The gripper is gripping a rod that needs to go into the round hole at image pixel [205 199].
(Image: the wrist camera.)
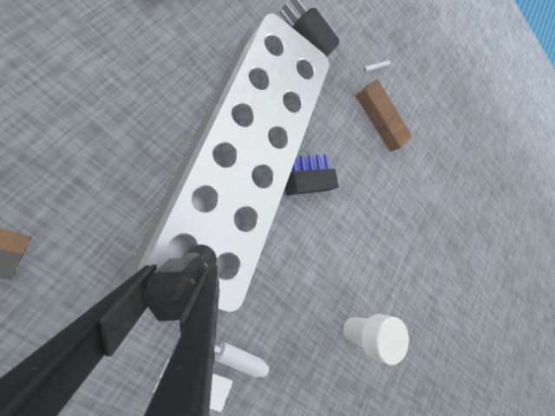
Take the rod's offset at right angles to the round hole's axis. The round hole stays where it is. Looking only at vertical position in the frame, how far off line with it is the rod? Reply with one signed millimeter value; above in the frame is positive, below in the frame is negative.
-30.1 mm
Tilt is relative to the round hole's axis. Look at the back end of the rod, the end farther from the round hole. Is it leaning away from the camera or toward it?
Toward it
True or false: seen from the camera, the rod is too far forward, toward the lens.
True
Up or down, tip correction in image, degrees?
Down 6°
